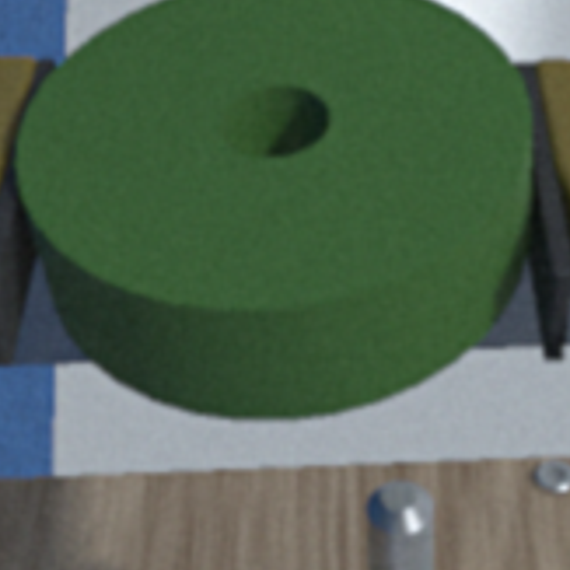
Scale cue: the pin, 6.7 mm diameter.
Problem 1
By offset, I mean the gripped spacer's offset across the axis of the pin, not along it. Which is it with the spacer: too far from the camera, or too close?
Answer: Too far from the camera, 2 mm.
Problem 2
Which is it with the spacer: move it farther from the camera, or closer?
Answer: Move it closer to the camera, 2 mm.
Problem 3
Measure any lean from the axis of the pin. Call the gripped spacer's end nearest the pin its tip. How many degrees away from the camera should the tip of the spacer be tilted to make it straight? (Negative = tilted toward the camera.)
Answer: -3°
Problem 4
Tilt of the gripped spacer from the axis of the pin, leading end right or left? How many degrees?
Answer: 2° right
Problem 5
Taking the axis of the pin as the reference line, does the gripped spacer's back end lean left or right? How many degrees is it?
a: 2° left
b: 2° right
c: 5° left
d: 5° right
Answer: a
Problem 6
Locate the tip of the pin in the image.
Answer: [399, 496]
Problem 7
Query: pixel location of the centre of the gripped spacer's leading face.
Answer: [290, 234]
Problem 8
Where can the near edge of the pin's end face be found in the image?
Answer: [400, 511]
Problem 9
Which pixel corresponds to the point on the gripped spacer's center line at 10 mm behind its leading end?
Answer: [279, 148]
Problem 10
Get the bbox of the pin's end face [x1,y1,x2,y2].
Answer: [381, 482, 417, 511]
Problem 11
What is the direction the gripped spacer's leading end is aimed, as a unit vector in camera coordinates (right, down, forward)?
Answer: [0.03, 0.74, 0.67]
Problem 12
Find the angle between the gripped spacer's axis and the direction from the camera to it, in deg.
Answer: 46
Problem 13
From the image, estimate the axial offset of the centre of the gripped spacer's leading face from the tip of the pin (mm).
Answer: 33
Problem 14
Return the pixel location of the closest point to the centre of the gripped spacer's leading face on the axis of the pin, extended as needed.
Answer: [395, 248]
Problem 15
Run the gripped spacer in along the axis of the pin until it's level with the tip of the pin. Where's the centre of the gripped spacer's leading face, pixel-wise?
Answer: [307, 482]
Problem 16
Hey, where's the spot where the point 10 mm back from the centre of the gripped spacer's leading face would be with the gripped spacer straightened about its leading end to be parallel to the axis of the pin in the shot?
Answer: [283, 143]
